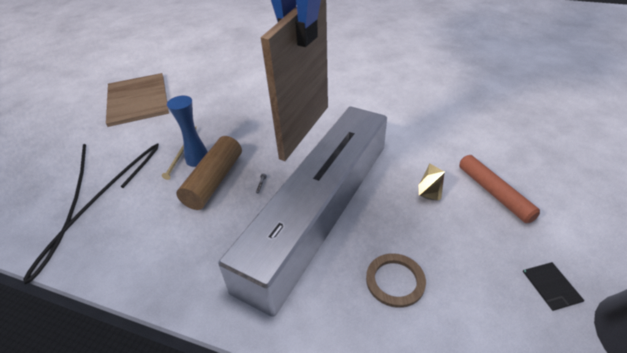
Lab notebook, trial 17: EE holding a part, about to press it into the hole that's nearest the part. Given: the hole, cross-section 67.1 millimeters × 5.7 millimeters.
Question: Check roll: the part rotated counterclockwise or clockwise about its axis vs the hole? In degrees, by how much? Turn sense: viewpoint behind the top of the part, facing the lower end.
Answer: 1° counterclockwise
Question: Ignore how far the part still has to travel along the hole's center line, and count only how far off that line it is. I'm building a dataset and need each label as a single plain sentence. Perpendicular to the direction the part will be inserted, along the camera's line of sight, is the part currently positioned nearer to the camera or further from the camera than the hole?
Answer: It is positioned nearer to the camera.
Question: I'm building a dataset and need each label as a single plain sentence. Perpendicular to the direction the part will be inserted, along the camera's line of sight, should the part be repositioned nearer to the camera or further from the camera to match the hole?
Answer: It should be repositioned further from the camera.
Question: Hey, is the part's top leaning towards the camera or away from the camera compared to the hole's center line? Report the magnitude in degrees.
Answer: 4° towards
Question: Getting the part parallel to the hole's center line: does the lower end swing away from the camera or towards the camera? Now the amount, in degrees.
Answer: 4° towards
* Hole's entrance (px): (335, 154)
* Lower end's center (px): (305, 131)
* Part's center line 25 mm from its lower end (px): (303, 104)
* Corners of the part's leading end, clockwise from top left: (322, 105), (328, 107), (285, 161), (278, 159)
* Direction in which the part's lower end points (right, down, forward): [0.04, 0.67, 0.74]
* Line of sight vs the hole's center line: 50°
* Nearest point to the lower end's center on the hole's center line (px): (335, 120)
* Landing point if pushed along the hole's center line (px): (307, 166)
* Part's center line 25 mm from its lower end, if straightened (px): (303, 103)
